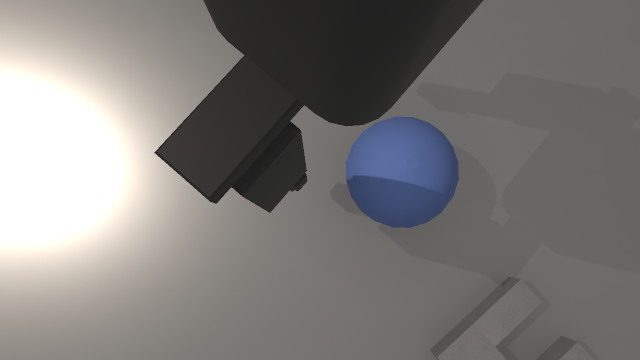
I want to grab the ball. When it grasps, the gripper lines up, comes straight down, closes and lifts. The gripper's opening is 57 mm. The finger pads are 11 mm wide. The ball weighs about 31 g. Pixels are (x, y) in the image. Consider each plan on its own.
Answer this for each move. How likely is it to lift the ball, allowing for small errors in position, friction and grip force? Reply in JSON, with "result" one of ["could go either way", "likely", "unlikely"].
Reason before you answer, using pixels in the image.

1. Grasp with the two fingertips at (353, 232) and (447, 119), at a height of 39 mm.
Way in: clear.
The fingers overlap it by 7 mm from their tips.
They meet a corner or a slope.
That's too steep for friction to hold.
Answer: {"result": "unlikely"}

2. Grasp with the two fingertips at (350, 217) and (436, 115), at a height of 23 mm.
Way in: clear.
The fingers overlap it by 23 mm from their tips.
Width at the pads: 45 mm
Once gripped, the pads press on it head-on.
Weight: about 31 g
Center of mass: (400, 172), 4 mm horizontally from the middle of where it's gripped
The pads can hold that.
Answer: {"result": "likely"}

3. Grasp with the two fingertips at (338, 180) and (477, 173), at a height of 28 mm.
Way in: clear.
The fingers overlap it by 18 mm from their tips.
Width at the pads: 44 mm
Once gripped, the pads press on it about 10° from head-on.
Weight: about 31 g
Center of mass: (400, 172), 3 mm horizontally from the middle of where it's gripped
The pads can hold that.
Answer: {"result": "likely"}

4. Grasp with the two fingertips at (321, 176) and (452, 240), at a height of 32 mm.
Way in: clear.
The fingers overlap it by 11 mm from their tips.
They meet a corner or a slope.
That's too steep for friction to hold.
Answer: {"result": "unlikely"}

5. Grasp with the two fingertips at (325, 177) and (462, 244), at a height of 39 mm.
Way in: clear.
The fingers overlap it by 3 mm from their tips.
They meet a corner or a slope.
That's too steep for friction to hold.
Answer: {"result": "unlikely"}

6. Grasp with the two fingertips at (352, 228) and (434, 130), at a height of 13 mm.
Way in: clear.
The fingers overlap it by 33 mm from their tips.
Width at the pads: 45 mm
Once gripped, the pads press on it head-on.
Weight: about 31 g
Center of mass: (400, 172), 0 mm horizontally from the middle of where it's gripped
The pads can hold that.
Answer: {"result": "likely"}
